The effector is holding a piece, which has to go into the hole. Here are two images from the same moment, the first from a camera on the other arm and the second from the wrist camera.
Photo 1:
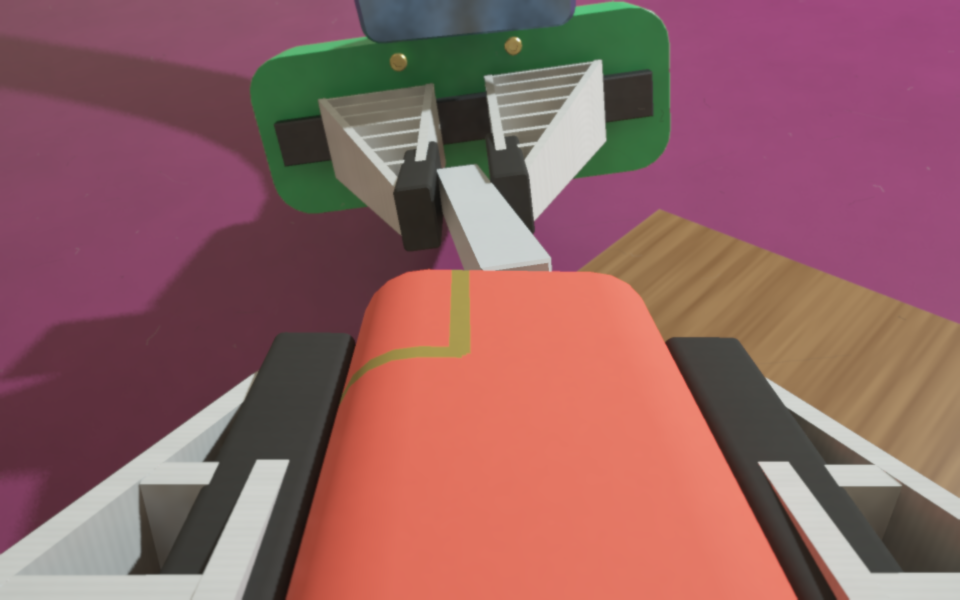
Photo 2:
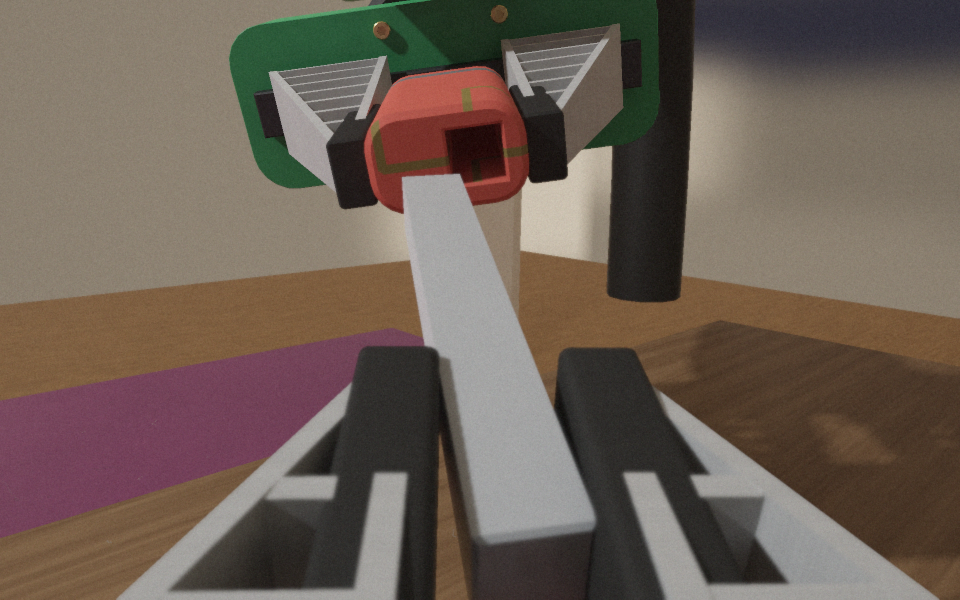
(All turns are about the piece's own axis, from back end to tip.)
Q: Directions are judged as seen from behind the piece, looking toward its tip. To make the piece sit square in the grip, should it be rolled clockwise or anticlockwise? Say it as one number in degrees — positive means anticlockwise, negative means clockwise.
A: -2
